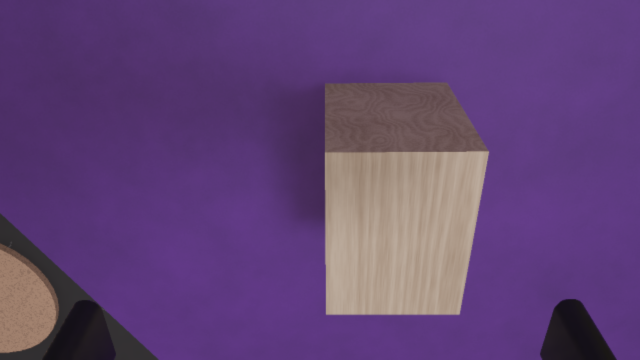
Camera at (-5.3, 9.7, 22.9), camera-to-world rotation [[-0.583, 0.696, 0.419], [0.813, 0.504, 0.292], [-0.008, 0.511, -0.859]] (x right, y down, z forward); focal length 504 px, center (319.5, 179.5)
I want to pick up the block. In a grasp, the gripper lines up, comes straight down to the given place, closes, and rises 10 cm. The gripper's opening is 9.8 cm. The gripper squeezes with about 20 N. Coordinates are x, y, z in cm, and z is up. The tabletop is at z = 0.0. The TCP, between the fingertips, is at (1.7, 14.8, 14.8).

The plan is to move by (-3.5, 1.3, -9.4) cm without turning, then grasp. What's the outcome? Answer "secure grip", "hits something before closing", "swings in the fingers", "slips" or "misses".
misses

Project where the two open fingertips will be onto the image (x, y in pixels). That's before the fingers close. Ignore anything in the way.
(278, 92) and (547, 90)

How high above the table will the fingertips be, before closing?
5.4 cm

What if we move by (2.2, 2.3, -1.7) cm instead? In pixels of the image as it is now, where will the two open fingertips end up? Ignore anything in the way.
(175, 359) and (516, 358)

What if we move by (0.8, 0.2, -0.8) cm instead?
(116, 325) and (512, 325)

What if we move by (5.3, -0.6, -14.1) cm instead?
(158, 170) and (351, 169)

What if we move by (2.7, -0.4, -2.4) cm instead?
(90, 309) and (430, 308)

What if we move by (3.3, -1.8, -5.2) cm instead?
(76, 242) and (371, 241)
